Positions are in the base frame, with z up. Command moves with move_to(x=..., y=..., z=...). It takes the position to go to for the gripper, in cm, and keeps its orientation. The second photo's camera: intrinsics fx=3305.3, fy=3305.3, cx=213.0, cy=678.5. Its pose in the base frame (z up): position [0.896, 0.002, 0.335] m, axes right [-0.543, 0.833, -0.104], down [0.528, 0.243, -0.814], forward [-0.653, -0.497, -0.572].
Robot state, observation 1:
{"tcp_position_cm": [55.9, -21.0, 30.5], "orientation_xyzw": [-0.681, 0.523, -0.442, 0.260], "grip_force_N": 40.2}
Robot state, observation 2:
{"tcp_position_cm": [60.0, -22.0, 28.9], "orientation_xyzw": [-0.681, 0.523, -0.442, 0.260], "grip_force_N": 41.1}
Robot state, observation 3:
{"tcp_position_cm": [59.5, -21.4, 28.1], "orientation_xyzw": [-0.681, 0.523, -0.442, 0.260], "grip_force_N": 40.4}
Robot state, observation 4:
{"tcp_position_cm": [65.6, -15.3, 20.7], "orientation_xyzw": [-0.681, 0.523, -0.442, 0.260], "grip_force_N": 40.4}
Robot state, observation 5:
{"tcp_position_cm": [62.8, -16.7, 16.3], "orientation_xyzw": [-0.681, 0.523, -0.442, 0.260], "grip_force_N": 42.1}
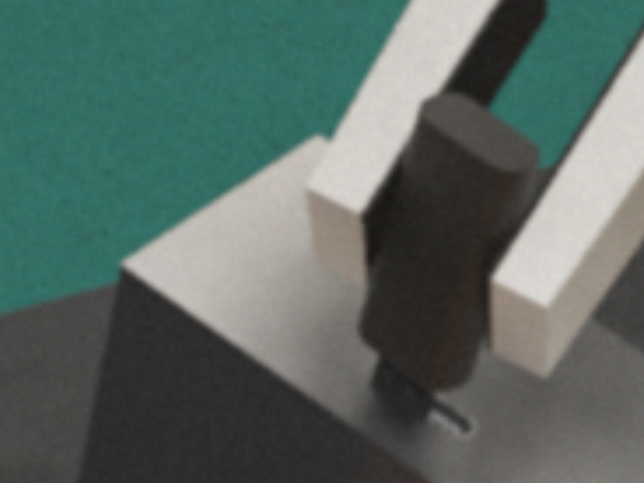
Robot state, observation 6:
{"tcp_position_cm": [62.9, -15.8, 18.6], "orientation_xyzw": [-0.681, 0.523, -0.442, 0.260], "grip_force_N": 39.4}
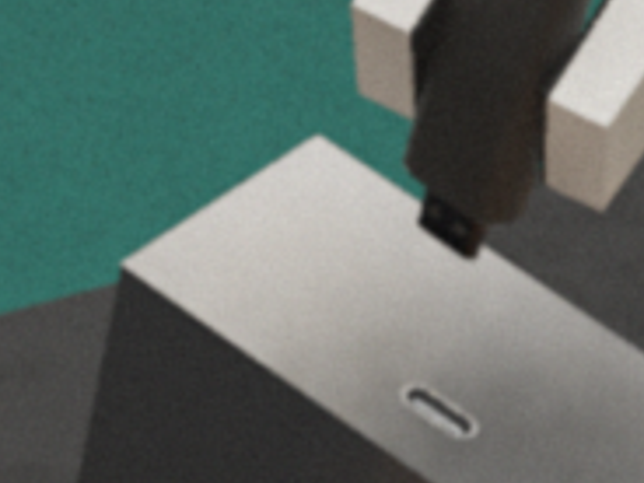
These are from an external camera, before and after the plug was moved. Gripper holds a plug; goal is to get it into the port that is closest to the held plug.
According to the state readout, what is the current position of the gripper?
[62.9, -15.8, 18.6]
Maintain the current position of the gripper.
move_to(x=62.9, y=-15.8, z=18.6)
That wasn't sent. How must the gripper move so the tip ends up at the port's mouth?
move_to(x=62.5, y=-16.3, z=16.1)
